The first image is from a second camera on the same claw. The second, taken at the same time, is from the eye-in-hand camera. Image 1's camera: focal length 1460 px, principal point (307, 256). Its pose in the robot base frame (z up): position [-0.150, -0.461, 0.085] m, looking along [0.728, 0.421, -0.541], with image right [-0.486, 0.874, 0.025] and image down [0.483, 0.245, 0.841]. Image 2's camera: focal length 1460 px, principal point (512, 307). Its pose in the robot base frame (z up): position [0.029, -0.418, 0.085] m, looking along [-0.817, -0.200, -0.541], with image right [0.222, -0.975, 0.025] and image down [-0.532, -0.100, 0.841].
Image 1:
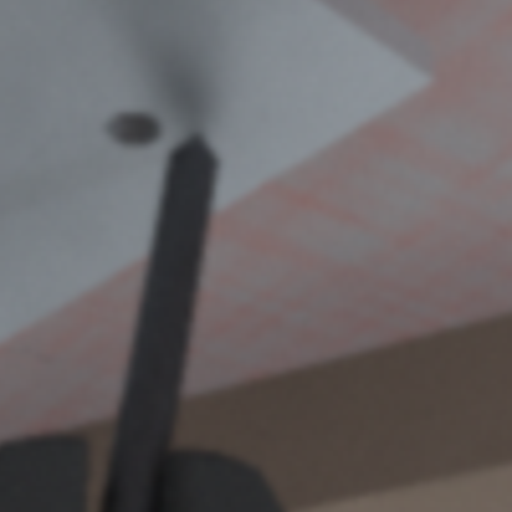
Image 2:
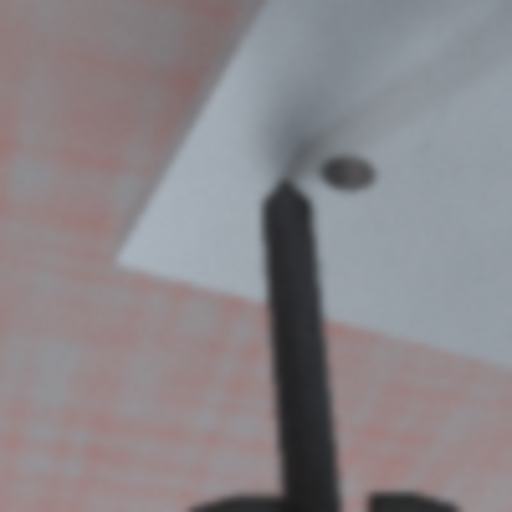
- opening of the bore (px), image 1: (133, 129)
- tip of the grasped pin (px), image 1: (198, 136)
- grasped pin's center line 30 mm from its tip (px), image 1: (136, 474)
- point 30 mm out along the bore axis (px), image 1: (116, 475)
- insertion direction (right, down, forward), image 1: [-0.02, -0.84, 0.54]
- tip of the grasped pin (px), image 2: (284, 182)
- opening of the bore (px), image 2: (348, 174)
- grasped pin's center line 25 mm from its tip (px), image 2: (308, 459)
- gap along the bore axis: 0.000 m
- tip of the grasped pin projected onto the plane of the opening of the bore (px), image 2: (284, 180)
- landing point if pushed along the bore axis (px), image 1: (198, 134)

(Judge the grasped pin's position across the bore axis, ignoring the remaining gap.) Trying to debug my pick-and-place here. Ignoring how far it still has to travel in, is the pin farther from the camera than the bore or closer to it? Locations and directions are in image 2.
Farther

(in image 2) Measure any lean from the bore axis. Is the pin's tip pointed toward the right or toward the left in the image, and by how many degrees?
Toward the left, 7°

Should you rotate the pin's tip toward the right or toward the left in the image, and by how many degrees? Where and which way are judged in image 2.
Toward the right, 7°

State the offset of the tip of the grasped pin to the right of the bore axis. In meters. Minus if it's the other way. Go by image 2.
-0.005

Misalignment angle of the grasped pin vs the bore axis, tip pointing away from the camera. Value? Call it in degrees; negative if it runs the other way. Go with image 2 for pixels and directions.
+1
